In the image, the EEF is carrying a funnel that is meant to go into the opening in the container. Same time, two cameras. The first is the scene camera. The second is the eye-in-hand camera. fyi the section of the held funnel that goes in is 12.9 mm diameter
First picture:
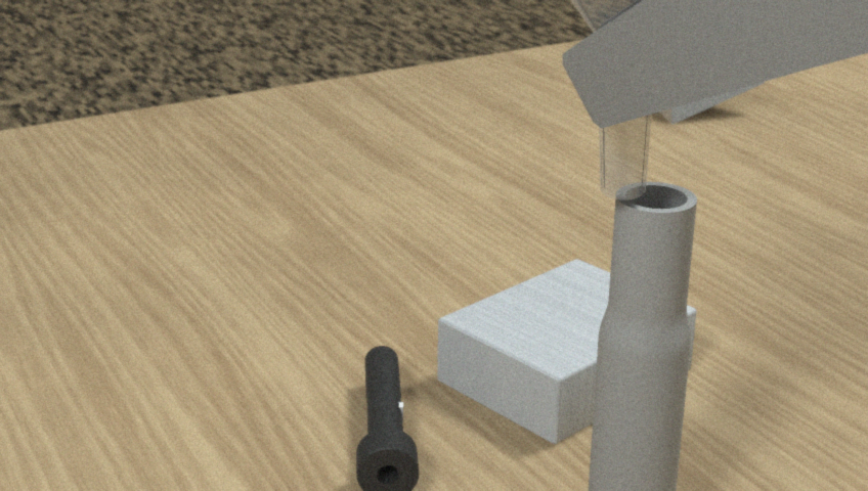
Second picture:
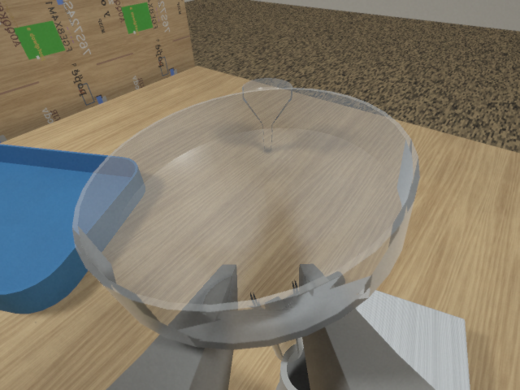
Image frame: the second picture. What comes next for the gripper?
Swing the funnel's top 8° to the right and 2° further from the camera, pivoting on its tip. Move the funnel 7.7 mm to the right and 4.6 mm nearer to the camera. Then guide it straight in.

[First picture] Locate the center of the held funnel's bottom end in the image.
[622, 188]

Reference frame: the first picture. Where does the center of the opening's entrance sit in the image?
[656, 196]

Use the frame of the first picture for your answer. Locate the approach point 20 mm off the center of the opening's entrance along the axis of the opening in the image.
[663, 115]

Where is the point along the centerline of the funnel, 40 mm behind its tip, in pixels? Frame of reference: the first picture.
[627, 25]

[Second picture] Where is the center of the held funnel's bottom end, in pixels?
[288, 346]

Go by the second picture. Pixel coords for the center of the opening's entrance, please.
[307, 369]

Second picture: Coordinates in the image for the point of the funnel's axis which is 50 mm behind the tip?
[266, 263]

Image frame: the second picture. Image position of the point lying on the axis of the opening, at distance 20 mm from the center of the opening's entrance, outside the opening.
[313, 346]

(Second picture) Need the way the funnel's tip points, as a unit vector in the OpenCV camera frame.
[0.16, 0.73, 0.67]

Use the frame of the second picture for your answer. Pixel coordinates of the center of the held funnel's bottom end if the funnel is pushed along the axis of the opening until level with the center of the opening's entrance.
[288, 350]

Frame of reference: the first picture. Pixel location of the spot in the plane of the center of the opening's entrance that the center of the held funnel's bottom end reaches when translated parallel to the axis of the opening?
[621, 201]

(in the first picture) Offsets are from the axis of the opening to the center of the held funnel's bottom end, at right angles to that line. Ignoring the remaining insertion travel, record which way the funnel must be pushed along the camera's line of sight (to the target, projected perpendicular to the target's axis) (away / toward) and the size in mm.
Away, 4.5 mm

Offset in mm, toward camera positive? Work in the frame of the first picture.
4.5 mm

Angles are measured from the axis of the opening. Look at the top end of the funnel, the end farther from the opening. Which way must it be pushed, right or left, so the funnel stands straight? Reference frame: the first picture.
Right
